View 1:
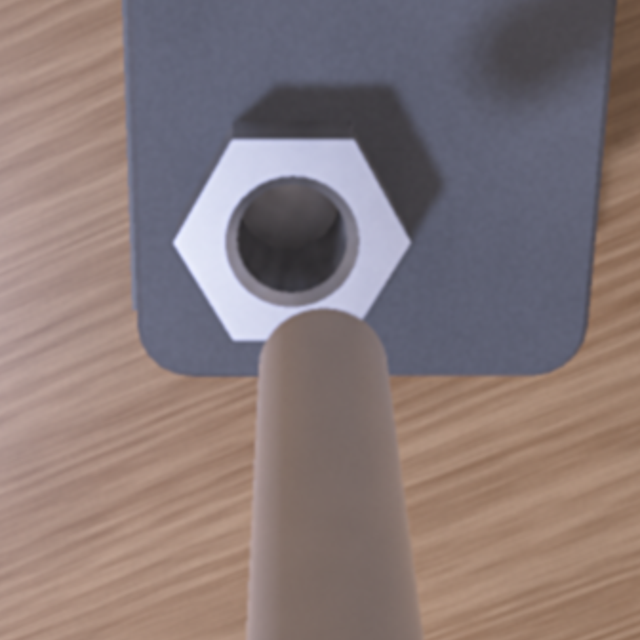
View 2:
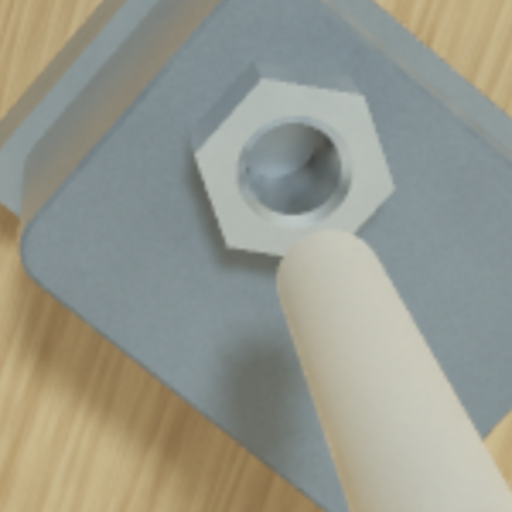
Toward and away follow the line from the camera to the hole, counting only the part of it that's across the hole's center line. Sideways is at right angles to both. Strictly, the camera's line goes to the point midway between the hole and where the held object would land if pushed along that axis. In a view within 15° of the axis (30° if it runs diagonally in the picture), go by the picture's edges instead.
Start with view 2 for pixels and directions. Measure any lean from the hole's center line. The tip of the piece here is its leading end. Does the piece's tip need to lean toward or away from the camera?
It needs to lean toward the camera.

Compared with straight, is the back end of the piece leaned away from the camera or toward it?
Toward the camera

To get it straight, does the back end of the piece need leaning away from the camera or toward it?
Away from the camera

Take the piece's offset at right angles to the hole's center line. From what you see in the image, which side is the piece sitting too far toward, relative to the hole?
The left

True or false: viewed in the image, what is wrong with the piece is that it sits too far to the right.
False

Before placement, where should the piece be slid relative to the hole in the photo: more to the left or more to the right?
It should be slid more to the right.
